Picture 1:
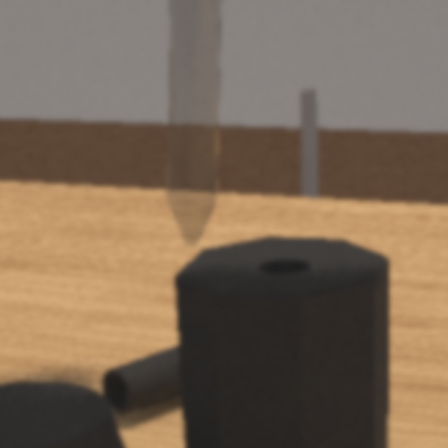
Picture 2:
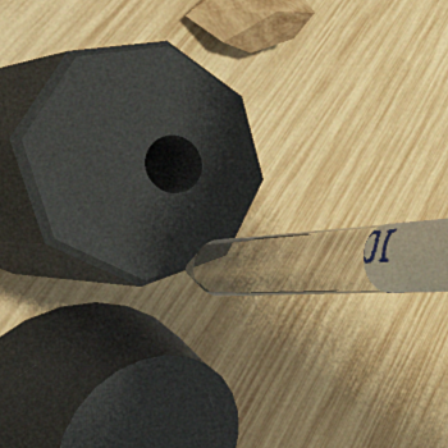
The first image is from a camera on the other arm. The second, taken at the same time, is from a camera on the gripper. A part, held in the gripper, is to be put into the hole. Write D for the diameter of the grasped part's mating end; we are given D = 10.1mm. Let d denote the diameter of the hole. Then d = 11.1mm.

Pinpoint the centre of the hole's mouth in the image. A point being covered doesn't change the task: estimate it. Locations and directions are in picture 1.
x=284, y=266

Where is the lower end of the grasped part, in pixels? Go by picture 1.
x=191, y=244

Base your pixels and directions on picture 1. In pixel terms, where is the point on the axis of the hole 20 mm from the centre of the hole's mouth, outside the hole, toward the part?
x=282, y=172

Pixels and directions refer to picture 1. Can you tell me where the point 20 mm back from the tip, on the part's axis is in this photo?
x=193, y=146

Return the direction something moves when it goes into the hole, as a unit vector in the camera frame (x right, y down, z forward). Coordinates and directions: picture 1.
[0.06, 0.91, 0.42]

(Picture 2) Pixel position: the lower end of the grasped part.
x=191, y=269

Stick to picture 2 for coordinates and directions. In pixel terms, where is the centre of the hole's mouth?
x=174, y=164

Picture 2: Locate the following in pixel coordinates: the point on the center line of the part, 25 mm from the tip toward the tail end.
x=277, y=264

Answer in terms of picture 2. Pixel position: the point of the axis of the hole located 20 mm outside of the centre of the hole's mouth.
x=237, y=160

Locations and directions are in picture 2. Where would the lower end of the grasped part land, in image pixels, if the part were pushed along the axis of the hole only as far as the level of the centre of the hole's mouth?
x=171, y=267

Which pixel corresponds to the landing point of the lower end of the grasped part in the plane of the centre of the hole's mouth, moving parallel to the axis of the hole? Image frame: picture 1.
x=193, y=275

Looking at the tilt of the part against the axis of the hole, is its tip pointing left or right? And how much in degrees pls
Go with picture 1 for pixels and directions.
Left, 4°

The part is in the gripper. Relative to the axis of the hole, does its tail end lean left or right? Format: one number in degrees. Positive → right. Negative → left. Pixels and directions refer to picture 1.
4

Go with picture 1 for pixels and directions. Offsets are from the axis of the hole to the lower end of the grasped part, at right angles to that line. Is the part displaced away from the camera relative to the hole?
No

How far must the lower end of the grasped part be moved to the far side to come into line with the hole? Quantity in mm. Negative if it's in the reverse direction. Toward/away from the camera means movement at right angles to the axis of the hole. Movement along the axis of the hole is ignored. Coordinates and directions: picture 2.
0.3

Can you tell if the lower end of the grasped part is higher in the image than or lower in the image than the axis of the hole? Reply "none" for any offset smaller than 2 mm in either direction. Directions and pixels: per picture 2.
Lower

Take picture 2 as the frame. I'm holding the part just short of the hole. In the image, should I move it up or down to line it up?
up

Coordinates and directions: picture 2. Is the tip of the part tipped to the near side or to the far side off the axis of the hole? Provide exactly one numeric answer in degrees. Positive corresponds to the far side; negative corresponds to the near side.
0
